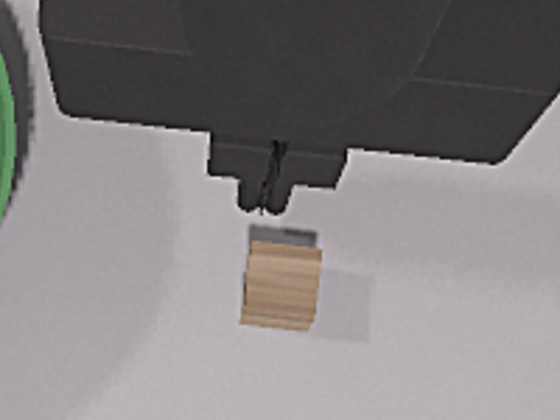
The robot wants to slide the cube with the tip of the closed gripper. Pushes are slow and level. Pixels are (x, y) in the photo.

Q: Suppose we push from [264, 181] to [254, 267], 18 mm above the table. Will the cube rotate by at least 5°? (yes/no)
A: yes
